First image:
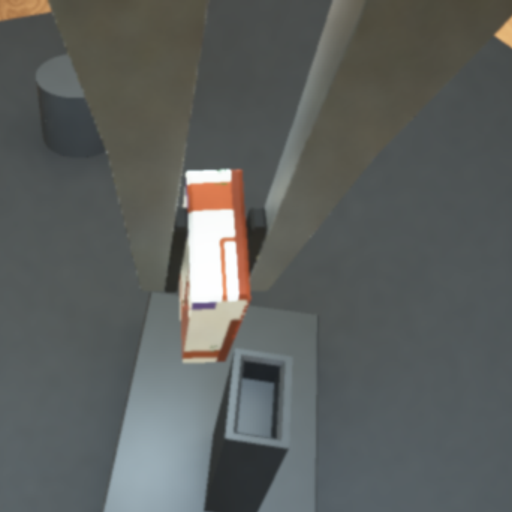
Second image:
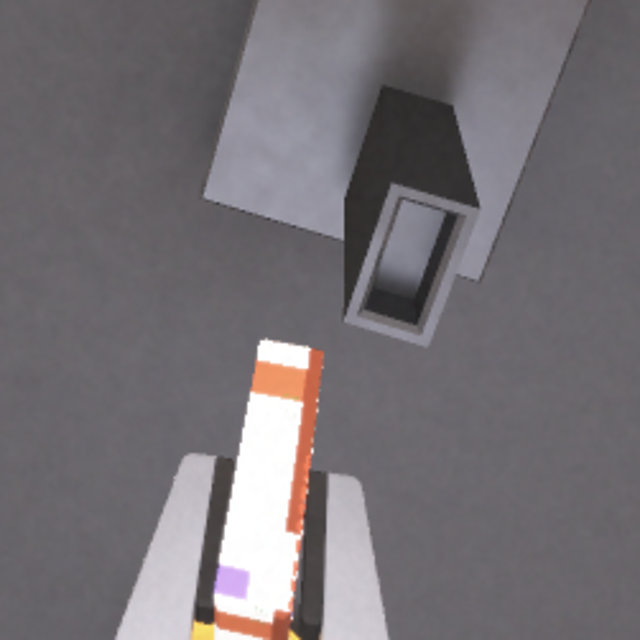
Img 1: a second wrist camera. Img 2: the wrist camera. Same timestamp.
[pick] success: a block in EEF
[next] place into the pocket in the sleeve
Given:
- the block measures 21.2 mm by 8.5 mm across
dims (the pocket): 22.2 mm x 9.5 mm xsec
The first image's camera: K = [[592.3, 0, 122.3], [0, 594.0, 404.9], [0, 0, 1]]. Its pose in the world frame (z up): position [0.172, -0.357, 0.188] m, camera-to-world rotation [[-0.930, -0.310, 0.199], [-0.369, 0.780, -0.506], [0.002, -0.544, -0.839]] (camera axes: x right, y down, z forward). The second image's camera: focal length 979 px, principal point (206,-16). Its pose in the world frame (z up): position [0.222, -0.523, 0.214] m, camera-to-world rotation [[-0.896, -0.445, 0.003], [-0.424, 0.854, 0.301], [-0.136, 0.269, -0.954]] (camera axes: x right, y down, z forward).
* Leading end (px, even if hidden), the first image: (201,312)
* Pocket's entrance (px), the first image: (260,395)
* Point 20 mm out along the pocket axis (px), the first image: (278,345)
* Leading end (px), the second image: (289,386)
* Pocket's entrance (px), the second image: (410,267)
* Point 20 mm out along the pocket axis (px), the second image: (418,339)
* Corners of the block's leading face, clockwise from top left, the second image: (265,339), (319,349), (310,429), (261,419)
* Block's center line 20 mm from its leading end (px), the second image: (266,532)
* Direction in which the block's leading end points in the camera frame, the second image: [0.20, -0.58, 0.79]
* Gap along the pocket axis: 32.5 mm
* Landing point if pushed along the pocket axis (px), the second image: (299,261)
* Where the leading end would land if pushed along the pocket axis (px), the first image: (186,401)
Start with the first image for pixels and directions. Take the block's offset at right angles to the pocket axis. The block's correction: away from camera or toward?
Away from the camera.
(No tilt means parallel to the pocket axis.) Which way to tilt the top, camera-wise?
Away from the camera.
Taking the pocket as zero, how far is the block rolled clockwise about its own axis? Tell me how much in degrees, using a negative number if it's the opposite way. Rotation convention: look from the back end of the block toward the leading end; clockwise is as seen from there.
-11.0
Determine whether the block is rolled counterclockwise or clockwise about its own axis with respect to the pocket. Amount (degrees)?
11.0° counterclockwise
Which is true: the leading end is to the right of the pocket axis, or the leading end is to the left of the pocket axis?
Left
